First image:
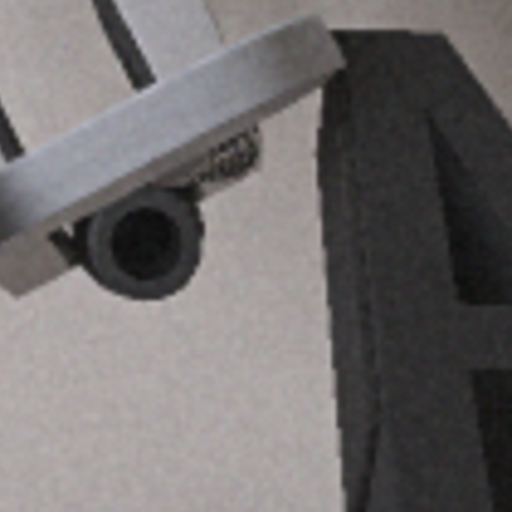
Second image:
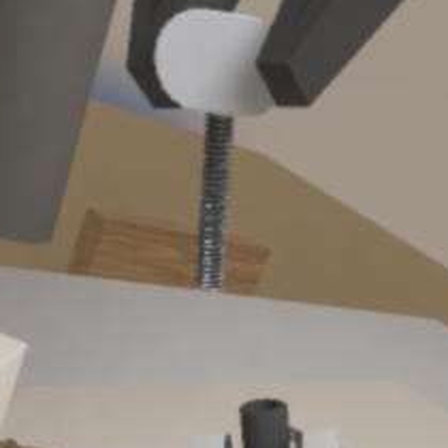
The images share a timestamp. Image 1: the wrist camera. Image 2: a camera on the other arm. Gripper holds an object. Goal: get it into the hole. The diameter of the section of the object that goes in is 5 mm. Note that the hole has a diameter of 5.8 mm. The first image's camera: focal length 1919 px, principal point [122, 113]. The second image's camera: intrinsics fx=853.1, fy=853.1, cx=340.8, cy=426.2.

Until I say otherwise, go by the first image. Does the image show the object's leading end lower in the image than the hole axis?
No

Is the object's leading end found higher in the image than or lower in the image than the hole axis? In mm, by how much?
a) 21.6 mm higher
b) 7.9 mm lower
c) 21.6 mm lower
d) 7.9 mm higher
d

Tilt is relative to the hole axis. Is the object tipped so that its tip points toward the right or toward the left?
Its tip points toward the right.

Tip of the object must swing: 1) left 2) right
1
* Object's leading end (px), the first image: [225, 142]
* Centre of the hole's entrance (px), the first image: [146, 244]
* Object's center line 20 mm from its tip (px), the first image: [187, 140]
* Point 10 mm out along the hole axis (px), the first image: [151, 251]
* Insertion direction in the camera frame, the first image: [-0.02, 0.01, 1.00]
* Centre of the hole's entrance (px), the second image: [263, 405]
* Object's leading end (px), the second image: [208, 287]
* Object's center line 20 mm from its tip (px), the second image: [216, 166]
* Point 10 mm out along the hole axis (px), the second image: [260, 352]
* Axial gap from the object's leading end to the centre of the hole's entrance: 23.0 mm
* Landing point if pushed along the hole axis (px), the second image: [219, 416]
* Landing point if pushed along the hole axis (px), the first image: [202, 142]
